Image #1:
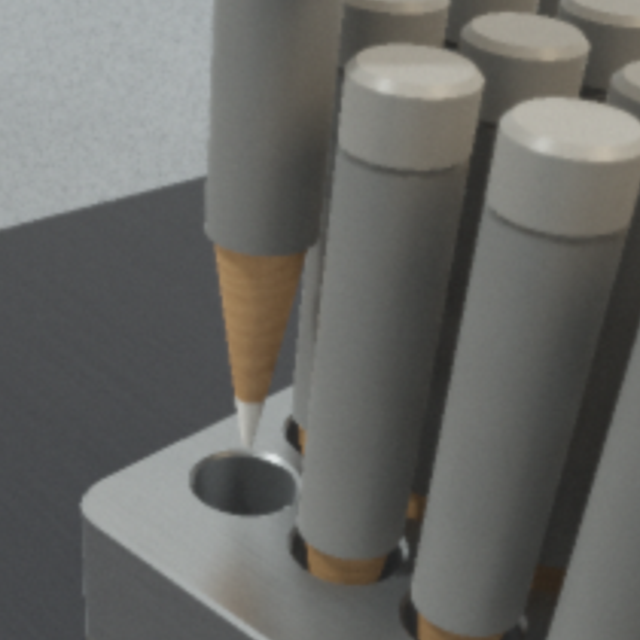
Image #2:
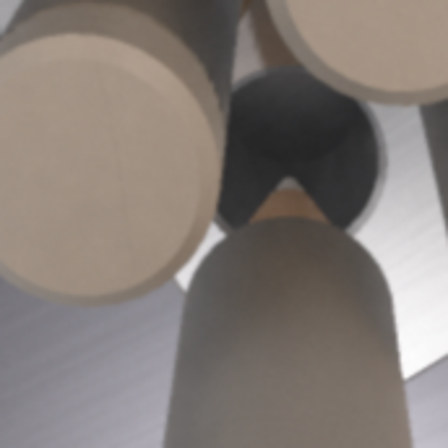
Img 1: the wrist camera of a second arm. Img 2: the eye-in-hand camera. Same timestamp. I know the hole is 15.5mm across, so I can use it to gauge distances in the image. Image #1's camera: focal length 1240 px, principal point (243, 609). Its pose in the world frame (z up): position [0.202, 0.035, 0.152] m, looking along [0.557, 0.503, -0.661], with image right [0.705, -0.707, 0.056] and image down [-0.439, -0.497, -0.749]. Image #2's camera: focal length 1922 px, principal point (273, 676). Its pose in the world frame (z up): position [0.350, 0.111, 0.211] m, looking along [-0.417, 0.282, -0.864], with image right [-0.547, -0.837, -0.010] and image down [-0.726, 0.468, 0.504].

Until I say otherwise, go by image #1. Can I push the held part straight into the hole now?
Yes. It's lined up and straight, so guide it straight in.
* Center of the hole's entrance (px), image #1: (245, 481)
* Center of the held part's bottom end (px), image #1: (247, 444)
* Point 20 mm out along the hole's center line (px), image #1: (253, 361)
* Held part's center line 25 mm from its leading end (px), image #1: (258, 283)
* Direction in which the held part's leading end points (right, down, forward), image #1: [-0.06, 0.75, 0.66]
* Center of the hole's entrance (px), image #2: (290, 164)
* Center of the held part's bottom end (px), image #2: (289, 186)
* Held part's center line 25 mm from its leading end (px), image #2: (288, 285)
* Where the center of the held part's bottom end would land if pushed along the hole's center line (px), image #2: (289, 165)
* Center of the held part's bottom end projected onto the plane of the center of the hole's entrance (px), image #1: (245, 481)
